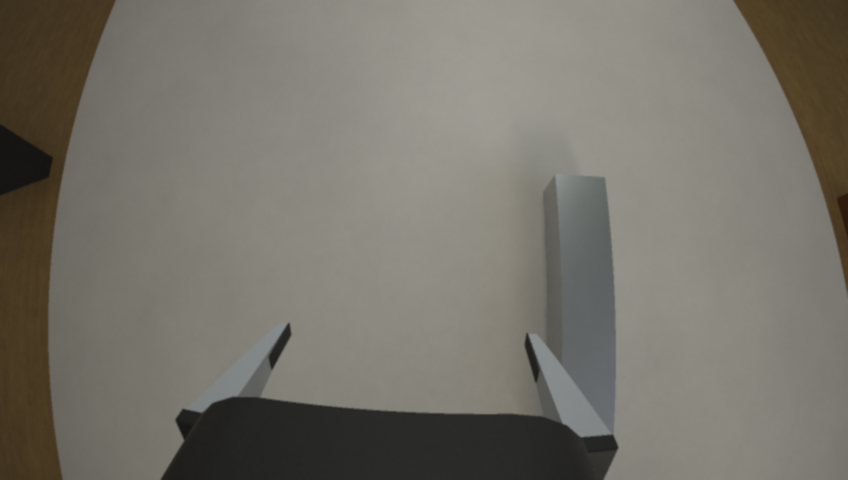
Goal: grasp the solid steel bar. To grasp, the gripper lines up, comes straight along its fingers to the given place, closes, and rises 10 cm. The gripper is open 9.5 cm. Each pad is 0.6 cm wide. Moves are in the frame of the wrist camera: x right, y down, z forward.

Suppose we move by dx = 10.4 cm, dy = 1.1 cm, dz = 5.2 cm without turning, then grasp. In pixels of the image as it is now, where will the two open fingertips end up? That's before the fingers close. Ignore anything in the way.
(517, 330) and (670, 326)

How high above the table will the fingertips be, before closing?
3.6 cm

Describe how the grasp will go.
The fingers miss it, and close on air.

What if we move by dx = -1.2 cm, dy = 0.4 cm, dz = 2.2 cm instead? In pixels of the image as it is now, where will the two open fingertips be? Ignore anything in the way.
(282, 325) and (488, 336)

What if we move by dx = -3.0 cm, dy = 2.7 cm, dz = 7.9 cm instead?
(285, 343) and (441, 353)
